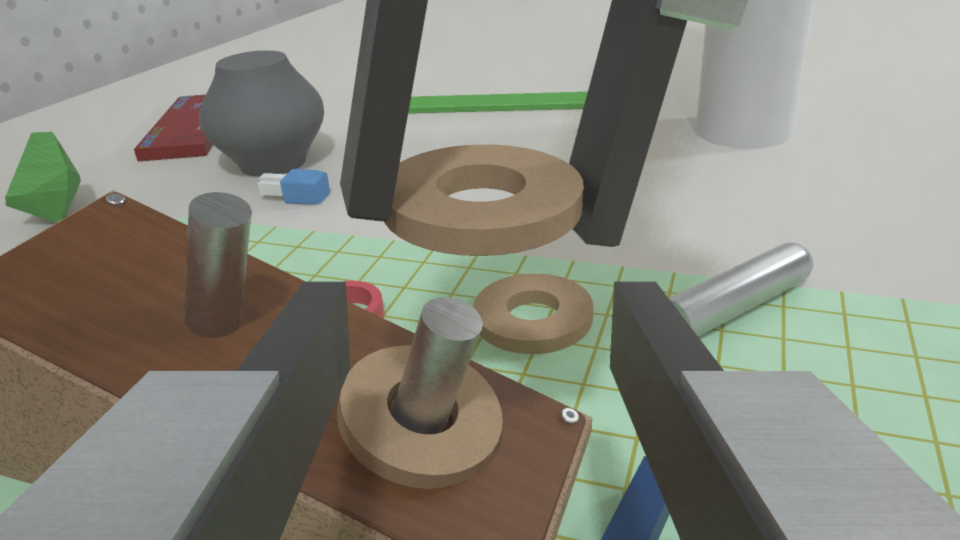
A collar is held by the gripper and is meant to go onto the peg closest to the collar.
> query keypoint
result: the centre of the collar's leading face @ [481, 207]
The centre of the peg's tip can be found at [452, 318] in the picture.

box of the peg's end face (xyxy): [421, 297, 482, 340]
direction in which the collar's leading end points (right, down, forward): [0.02, 0.86, 0.51]
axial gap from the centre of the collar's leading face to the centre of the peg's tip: 32.5 mm
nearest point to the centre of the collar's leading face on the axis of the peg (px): [486, 217]
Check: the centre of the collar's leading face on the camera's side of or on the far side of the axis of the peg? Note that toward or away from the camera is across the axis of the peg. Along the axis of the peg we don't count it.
far side
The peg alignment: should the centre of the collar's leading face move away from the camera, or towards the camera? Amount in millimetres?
towards, 3.6 mm
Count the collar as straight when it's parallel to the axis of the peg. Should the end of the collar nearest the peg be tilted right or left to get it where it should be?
left
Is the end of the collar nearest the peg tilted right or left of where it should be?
right
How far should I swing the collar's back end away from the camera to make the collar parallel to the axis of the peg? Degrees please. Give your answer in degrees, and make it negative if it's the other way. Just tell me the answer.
-5
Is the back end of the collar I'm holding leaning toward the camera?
No.
